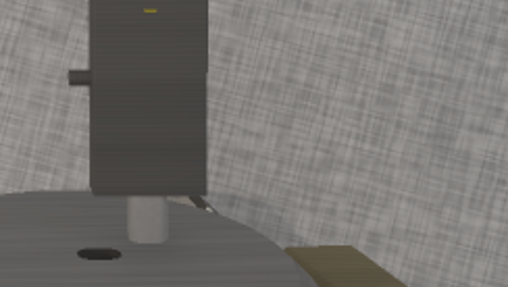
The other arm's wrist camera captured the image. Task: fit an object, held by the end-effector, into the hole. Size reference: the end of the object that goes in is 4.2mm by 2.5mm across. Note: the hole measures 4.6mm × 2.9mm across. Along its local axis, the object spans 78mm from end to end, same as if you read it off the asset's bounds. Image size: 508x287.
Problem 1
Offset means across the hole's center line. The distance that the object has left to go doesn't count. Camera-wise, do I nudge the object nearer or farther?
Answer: nearer
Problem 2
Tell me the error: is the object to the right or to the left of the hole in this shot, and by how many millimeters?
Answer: To the right, 5.0 millimeters
